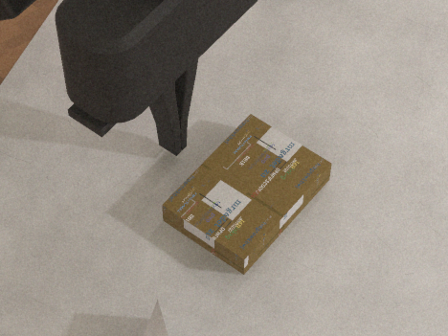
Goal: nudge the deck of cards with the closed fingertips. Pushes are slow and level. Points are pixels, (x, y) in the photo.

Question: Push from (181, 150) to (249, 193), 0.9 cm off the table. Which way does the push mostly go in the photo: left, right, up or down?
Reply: right

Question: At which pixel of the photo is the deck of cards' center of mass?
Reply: (247, 192)

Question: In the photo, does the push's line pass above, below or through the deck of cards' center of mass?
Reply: Through it

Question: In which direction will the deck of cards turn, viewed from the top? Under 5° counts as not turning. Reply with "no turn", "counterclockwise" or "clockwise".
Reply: no turn
